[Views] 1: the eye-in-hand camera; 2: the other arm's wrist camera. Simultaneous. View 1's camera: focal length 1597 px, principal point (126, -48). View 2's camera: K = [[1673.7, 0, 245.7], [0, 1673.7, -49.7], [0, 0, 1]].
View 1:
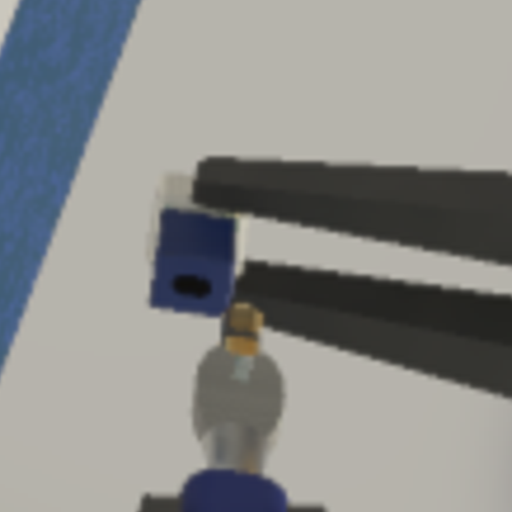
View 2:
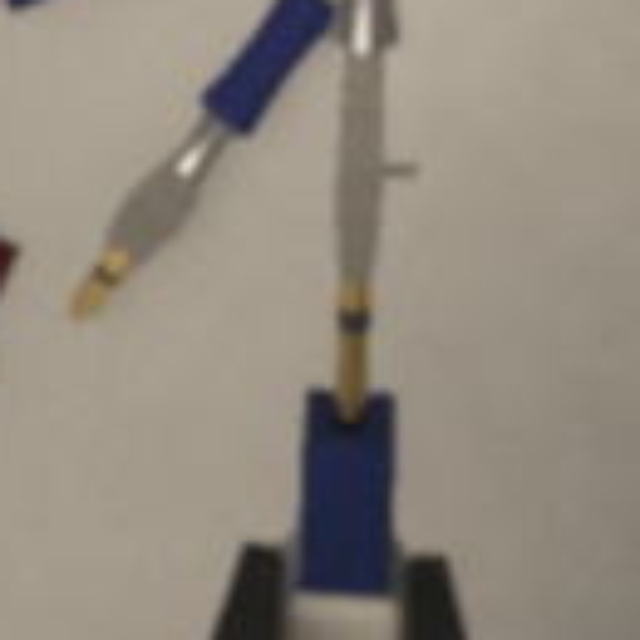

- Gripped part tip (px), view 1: (242, 307)
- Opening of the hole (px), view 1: (191, 286)
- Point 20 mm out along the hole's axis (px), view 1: (183, 356)
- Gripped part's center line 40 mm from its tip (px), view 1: (235, 472)
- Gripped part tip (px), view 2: (350, 415)
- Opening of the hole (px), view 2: (350, 417)
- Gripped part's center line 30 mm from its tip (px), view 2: (363, 91)
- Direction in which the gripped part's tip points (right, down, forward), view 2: [-0.02, 0.97, 0.25]
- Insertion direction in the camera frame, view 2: [-0.02, 0.97, 0.25]
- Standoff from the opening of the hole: 4 mm
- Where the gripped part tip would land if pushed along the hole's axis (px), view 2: (348, 457)
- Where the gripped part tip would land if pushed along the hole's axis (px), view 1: (242, 293)
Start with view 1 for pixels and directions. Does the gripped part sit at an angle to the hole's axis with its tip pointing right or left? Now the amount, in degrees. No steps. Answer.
0 deg
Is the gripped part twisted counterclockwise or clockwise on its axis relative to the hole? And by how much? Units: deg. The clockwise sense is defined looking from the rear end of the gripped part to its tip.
Unclear from this view: probably between 11 deg clockwise and 18 deg counterclockwise. A closer look or another angle would help.
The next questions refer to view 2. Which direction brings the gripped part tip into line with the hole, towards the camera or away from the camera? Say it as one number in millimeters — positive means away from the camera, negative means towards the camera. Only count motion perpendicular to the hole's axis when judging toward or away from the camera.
+7
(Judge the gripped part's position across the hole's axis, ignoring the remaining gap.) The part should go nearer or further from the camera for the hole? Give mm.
Further, 7 mm.
